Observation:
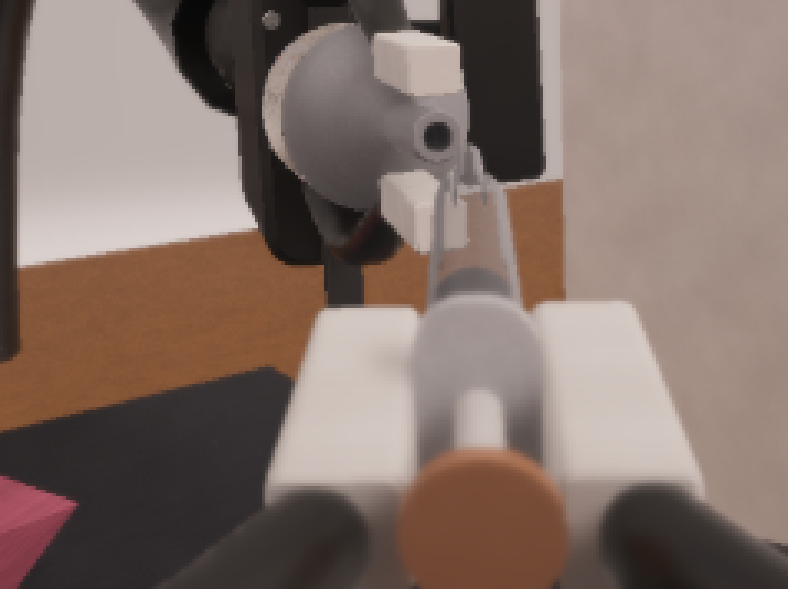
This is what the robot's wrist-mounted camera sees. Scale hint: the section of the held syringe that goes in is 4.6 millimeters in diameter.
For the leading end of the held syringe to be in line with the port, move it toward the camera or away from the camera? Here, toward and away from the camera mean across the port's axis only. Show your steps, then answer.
Tip at [468, 156], port at [437, 137]
Gap along the axis ≈ 29.3 mm
Pushed straight in, it lands at [413, 136]
Its miss has a component of 23.1 px toward the camera
Scale that way ≈ 5.43 px/mm
Offset = 23.1 / 5.43 = 4.3 mm
Answer: Away
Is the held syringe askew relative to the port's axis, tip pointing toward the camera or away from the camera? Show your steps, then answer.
Tip at [468, 156]
50 mm back along its center line: [474, 304]
If it were straight, that would be at [633, 216]
The difference has a component of 108.6 px toward the camera
At about 9.31 px/mm, that's 108.6 / 9.31 = 11.7 mm
Its back end leans asin(11.7 / 50) = 14° that way, so its tip points away from the camera
Answer: Away
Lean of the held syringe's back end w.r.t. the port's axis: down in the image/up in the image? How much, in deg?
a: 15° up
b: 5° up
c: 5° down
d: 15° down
d
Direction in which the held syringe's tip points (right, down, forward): [0.05, -0.18, 0.98]
